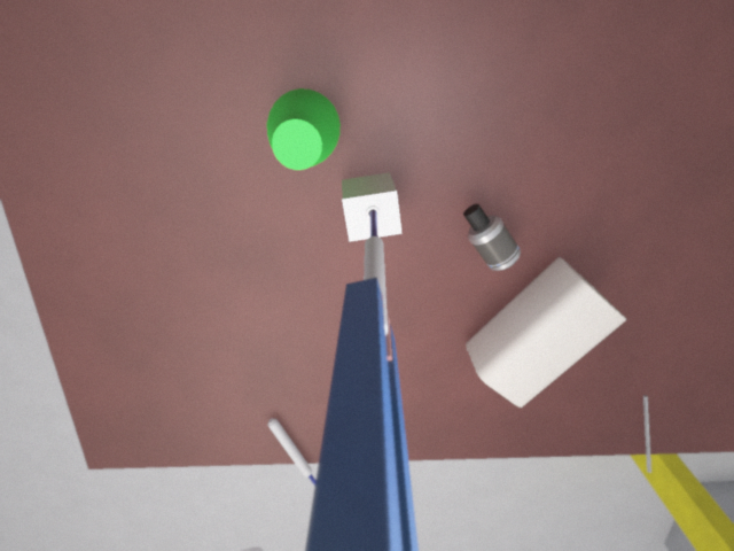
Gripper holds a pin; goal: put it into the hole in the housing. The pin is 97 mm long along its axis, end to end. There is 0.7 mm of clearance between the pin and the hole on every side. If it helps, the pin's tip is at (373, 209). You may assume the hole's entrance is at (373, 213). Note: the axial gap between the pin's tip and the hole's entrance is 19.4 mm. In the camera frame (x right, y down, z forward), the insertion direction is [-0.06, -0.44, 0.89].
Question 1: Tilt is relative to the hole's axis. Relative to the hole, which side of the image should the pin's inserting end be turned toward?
Left

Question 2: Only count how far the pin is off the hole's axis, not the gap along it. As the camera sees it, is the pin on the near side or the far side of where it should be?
the near side

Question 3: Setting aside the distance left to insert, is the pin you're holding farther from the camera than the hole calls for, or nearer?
Nearer

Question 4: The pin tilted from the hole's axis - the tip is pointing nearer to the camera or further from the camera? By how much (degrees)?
Nearer, 2.4°
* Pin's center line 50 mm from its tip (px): (374, 258)
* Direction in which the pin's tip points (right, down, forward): [0.00, -0.49, 0.87]
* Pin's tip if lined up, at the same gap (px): (375, 226)
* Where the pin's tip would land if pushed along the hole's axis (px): (371, 197)
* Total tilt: 4.6°
